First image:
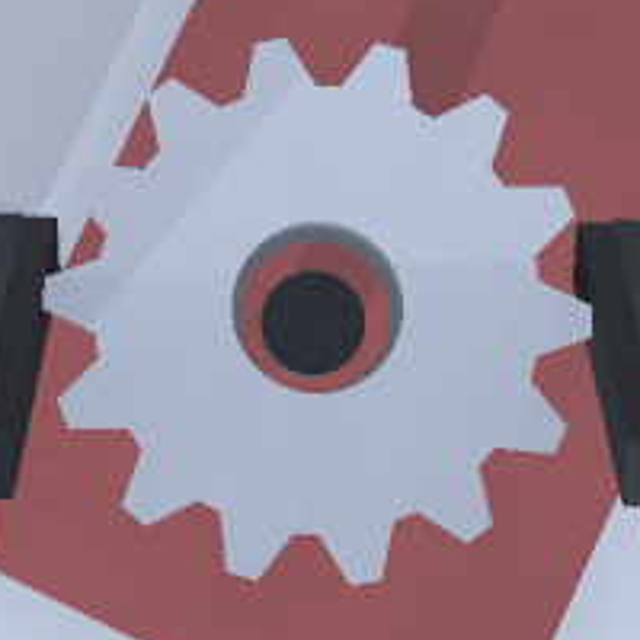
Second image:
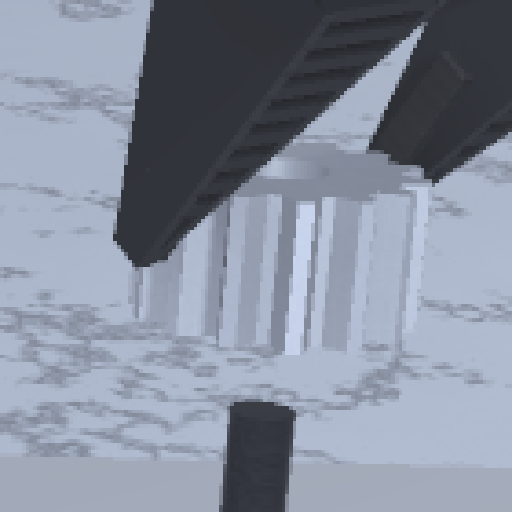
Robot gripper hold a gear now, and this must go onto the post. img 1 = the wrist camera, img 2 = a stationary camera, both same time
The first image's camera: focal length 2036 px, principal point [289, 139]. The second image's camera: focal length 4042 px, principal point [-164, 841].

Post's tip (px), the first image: [313, 322]
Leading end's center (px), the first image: [314, 317]
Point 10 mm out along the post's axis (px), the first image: [314, 318]
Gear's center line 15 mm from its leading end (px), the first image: [316, 309]
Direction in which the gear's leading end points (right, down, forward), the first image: [0.00, 0.12, 0.99]
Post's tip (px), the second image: [262, 410]
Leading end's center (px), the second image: [271, 315]
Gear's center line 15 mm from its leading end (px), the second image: [283, 195]
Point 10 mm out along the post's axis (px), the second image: [270, 332]
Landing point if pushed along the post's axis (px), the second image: [262, 410]
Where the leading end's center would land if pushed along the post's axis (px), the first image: [313, 322]
